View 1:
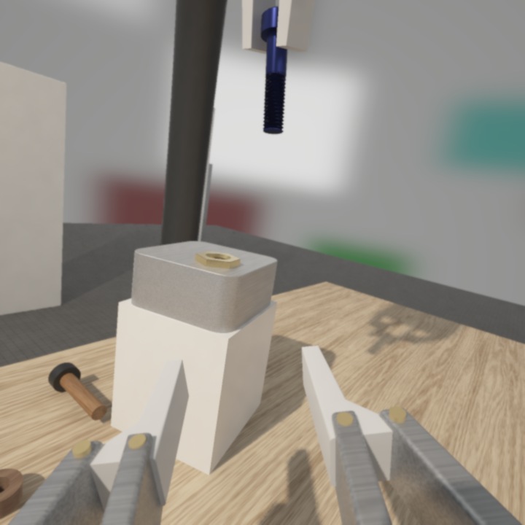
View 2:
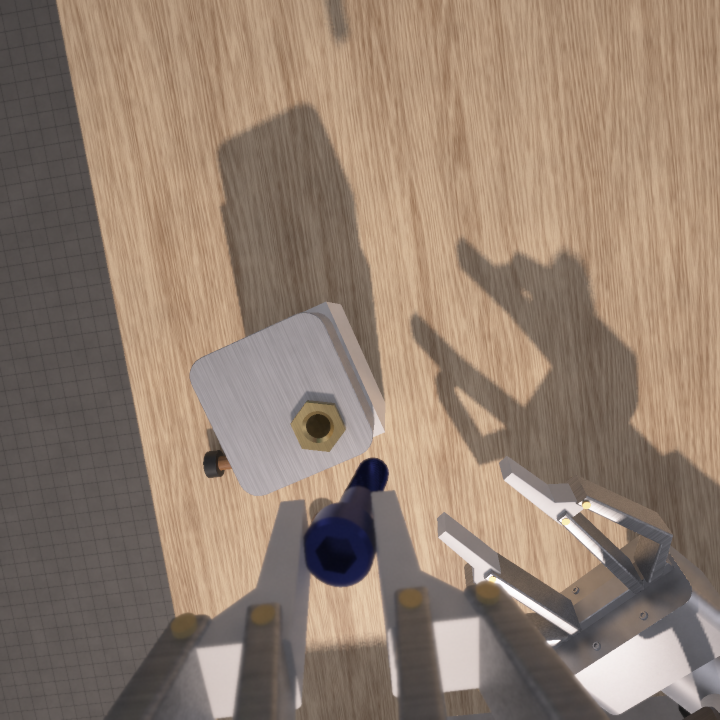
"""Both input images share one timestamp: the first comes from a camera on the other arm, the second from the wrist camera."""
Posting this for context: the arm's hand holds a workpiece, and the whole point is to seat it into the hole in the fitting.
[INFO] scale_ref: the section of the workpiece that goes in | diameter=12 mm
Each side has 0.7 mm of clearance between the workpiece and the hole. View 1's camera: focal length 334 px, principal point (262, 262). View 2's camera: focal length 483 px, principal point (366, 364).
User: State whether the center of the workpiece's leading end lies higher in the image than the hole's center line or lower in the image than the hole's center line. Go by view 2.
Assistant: Higher
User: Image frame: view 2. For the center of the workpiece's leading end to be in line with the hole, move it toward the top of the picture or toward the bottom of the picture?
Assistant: Down
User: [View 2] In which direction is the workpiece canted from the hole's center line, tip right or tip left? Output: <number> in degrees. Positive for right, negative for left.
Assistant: +7
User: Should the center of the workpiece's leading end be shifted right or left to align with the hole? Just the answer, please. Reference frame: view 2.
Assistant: Left
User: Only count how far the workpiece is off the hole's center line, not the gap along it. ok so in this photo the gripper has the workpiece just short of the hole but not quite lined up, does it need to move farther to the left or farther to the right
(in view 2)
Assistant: farther to the left
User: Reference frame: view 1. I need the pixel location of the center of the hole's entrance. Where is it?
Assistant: (218, 256)
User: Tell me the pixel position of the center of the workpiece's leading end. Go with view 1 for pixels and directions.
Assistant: (273, 132)
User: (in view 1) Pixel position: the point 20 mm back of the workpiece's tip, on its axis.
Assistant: (274, 94)
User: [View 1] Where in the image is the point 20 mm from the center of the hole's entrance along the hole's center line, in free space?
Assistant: (222, 226)
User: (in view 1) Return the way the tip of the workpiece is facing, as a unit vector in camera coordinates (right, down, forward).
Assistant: [-0.05, 0.99, 0.13]
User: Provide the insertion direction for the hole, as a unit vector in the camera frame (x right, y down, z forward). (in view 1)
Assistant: [-0.15, 0.97, 0.21]
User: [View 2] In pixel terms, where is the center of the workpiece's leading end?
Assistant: (373, 472)
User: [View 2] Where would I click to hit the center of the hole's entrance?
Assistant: (317, 427)
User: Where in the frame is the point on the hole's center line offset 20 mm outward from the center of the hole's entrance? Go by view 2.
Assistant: (312, 436)
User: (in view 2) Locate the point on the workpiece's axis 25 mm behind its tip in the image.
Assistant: (361, 499)
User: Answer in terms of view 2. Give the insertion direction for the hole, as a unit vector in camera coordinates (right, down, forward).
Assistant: [0.04, -0.11, 0.99]
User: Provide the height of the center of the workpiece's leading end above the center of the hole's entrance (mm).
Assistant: 79.4
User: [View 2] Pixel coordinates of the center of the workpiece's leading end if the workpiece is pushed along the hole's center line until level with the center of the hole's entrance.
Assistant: (377, 423)
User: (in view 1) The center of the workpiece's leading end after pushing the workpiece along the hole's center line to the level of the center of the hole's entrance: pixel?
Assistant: (252, 268)
